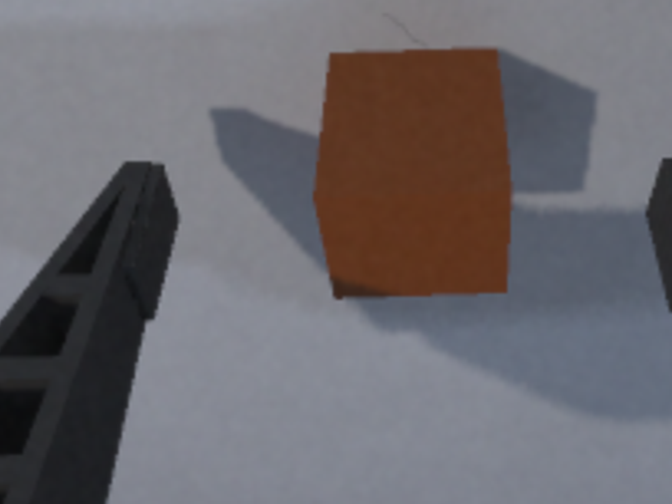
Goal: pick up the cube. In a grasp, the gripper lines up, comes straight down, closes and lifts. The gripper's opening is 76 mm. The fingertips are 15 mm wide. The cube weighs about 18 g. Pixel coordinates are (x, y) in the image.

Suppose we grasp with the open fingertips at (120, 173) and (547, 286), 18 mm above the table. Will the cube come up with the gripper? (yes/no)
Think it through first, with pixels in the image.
Way in: clear.
The fingers overlap it by 9 mm from their tips.
They meet a corner or a slope.
That's too steep for friction to hold.
Answer: no
